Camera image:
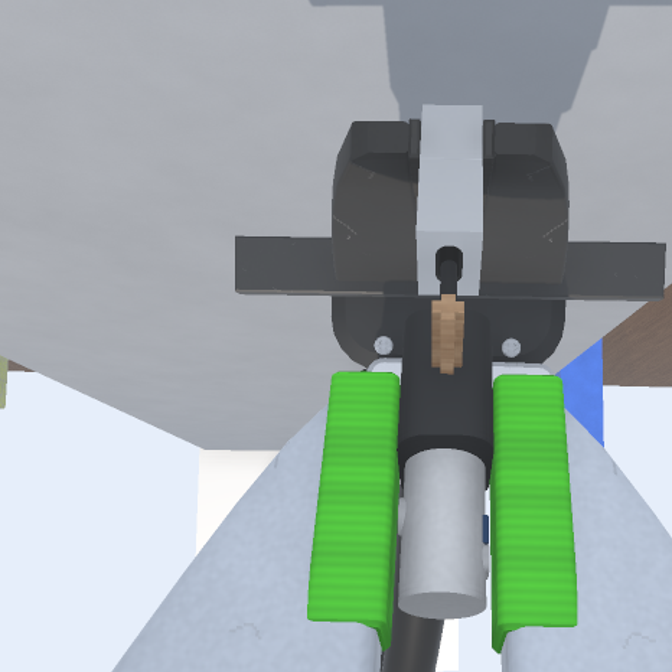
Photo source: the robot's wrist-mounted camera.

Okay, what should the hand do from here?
It's lined up and straight, so slide it straight in.

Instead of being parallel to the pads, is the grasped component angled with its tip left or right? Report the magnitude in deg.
0°

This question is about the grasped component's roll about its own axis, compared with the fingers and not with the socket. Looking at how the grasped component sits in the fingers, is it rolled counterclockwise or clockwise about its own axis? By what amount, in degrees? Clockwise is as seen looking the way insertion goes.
0°

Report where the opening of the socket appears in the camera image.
(449, 265)

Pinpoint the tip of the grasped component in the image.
(448, 274)

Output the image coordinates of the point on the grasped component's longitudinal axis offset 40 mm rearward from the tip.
(442, 576)

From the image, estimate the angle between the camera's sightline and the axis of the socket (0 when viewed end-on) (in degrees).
47°

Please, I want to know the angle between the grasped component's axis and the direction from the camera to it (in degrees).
47°

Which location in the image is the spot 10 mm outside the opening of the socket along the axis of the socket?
(447, 327)

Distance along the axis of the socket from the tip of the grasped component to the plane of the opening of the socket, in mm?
1.6 mm

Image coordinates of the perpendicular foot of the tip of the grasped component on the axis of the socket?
(448, 274)

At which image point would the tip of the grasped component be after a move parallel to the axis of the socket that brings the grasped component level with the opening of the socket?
(449, 265)

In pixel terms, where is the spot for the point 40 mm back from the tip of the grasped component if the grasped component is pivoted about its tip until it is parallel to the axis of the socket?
(442, 576)

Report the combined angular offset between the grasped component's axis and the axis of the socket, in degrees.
0°

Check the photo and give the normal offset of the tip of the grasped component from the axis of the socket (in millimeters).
0.0 mm
